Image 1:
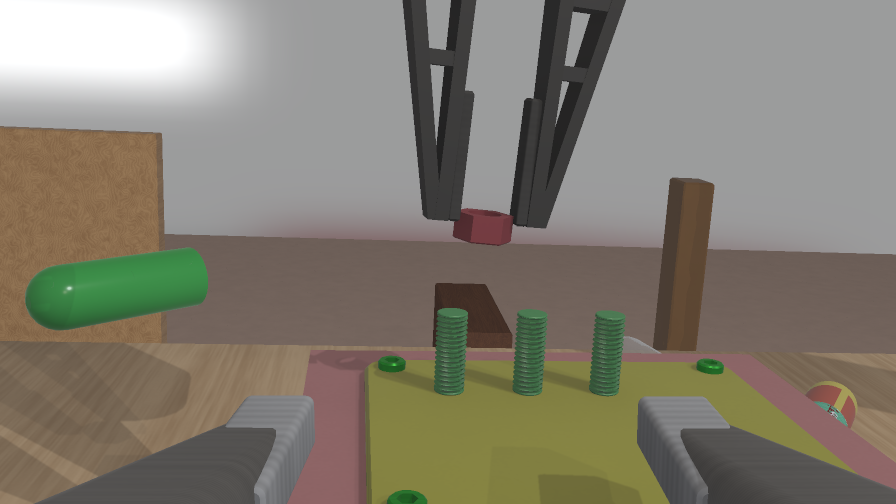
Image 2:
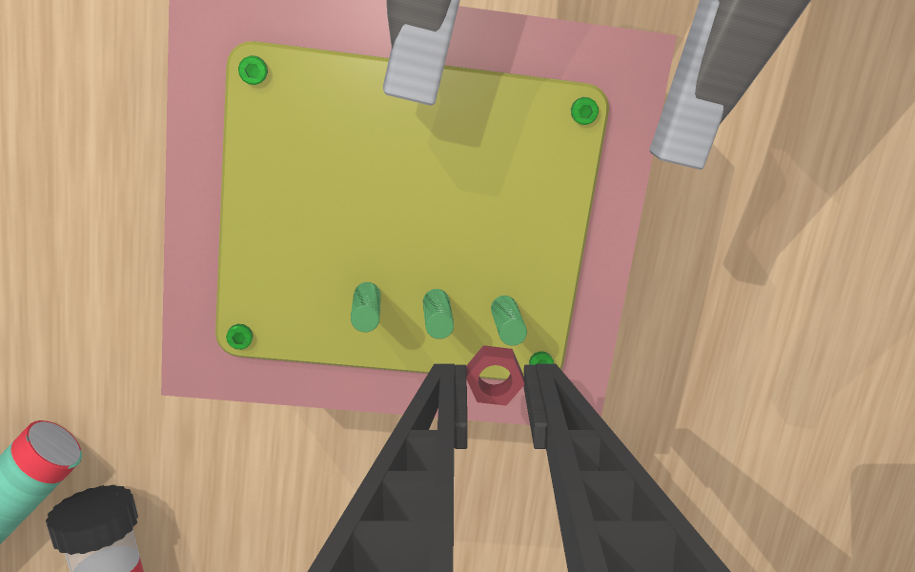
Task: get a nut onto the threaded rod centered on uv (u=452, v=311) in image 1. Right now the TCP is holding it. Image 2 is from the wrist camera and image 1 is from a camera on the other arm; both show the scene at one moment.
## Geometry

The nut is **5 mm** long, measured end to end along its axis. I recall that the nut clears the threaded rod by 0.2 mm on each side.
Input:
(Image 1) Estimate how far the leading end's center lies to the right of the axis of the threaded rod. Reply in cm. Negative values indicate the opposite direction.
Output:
0.5
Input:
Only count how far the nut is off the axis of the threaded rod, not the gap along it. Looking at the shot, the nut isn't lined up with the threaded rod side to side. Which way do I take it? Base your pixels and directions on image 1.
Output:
Left
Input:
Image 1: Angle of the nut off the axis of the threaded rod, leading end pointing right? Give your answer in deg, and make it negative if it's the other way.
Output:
-3.8
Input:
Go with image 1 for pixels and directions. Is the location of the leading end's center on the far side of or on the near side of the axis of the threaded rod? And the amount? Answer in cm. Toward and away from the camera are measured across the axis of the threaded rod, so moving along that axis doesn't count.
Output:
Far side, 0.3 cm
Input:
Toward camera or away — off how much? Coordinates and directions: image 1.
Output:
3 mm away from the camera.
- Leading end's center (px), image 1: x=481, y=240
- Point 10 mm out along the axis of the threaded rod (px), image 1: x=455, y=259
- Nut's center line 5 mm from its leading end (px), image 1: x=484, y=213
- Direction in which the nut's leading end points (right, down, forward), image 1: [-0.12, 0.98, 0.19]
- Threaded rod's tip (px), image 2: x=513, y=333
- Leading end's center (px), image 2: x=494, y=369
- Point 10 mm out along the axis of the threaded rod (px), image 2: x=520, y=352
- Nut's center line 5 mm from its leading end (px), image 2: x=495, y=380
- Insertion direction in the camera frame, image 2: [-0.07, -0.32, 0.95]
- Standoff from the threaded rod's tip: 1.3 cm
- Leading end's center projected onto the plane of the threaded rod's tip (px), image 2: x=486, y=342
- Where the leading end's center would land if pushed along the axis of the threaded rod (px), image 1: x=477, y=308
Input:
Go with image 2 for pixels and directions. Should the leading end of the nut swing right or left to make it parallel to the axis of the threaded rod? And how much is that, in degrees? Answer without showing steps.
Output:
Left, 4.0 degrees
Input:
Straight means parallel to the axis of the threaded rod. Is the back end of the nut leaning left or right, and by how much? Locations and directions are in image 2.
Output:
Left, 4.0°
